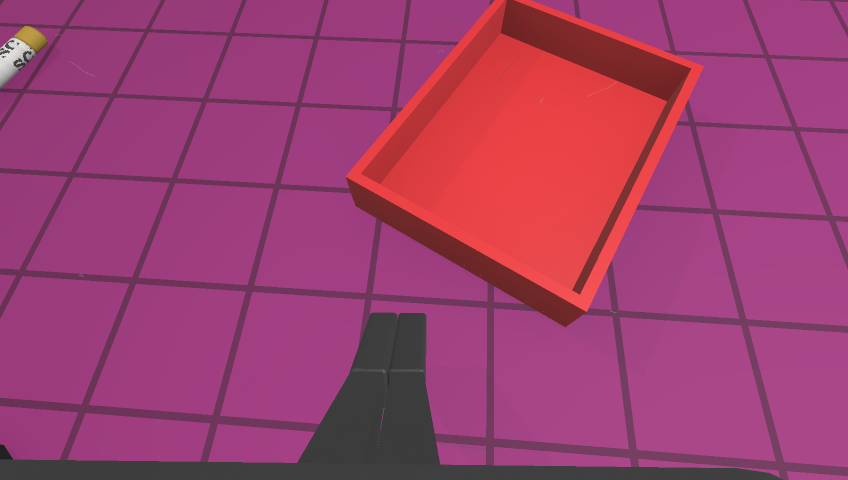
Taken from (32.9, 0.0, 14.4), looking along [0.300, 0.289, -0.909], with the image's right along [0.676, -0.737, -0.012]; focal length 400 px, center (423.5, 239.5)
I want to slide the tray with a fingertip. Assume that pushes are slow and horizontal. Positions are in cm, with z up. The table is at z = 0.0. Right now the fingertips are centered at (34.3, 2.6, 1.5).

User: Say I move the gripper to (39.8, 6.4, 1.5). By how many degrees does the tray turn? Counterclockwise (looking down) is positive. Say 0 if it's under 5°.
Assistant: -17
